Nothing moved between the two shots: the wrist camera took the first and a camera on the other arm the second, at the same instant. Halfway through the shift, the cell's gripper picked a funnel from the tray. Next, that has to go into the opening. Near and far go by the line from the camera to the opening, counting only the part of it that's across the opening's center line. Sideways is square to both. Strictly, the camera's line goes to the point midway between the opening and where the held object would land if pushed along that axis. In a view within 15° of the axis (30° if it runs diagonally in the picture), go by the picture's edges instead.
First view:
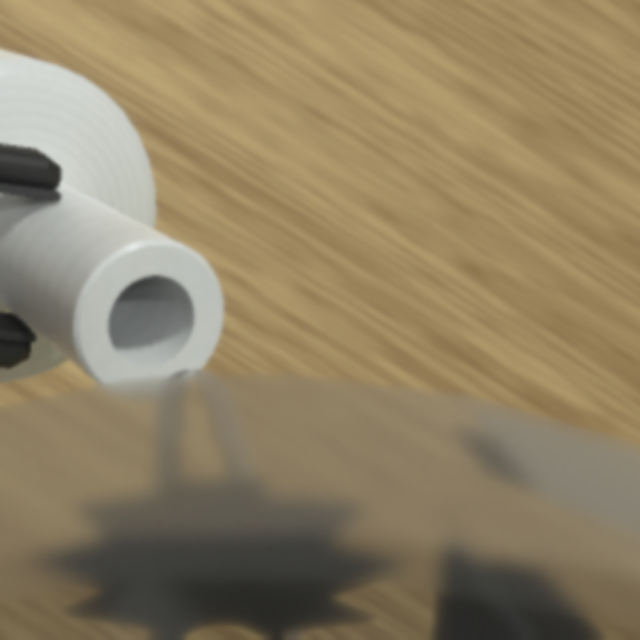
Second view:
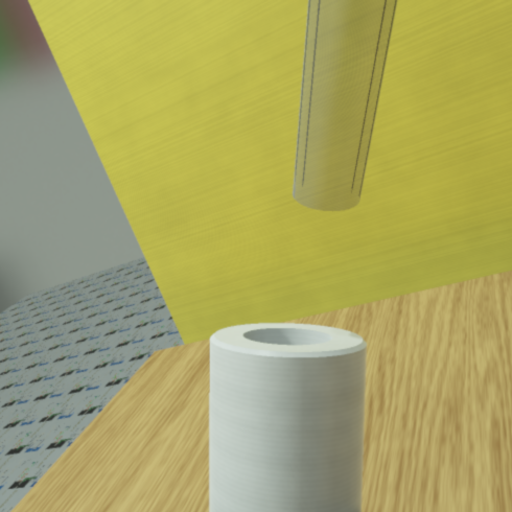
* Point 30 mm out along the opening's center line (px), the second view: x=292, y=25
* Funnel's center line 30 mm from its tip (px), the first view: x=214, y=560
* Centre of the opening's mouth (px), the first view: x=151, y=321
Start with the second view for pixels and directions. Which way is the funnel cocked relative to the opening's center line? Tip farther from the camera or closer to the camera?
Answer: Farther
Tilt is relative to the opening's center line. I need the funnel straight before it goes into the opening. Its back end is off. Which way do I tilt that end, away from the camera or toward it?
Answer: Away from the camera.
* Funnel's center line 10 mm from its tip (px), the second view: x=340, y=88
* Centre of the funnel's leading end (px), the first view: x=195, y=406
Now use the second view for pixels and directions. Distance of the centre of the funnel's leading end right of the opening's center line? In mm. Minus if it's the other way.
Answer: 3
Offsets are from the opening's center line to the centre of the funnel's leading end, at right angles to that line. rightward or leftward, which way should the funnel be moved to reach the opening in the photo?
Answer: leftward
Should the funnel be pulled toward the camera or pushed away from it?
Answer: pushed
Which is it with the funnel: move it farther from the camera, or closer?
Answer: Move it farther from the camera, 2 mm.
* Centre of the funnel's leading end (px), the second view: x=325, y=196
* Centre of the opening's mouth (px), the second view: x=286, y=335
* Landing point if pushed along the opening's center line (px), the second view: x=322, y=341
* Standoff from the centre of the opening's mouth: 14 mm
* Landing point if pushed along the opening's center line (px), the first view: x=119, y=349
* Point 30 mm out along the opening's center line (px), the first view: x=354, y=455
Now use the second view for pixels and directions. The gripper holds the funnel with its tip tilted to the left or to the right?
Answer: The tip is tilted to the left.
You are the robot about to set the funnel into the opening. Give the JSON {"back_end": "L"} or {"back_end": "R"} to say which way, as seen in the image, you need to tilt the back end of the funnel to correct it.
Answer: {"back_end": "L"}
